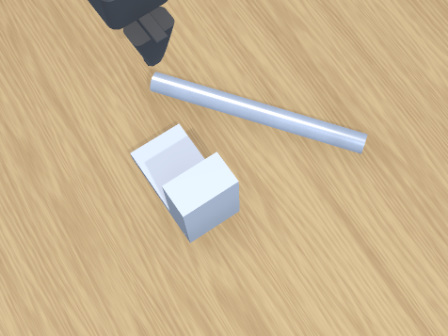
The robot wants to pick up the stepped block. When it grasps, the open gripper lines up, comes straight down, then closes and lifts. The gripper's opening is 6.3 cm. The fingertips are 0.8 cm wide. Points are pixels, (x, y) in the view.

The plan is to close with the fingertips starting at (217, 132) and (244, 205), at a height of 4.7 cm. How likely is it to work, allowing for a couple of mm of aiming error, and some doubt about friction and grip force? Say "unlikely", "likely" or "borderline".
unlikely
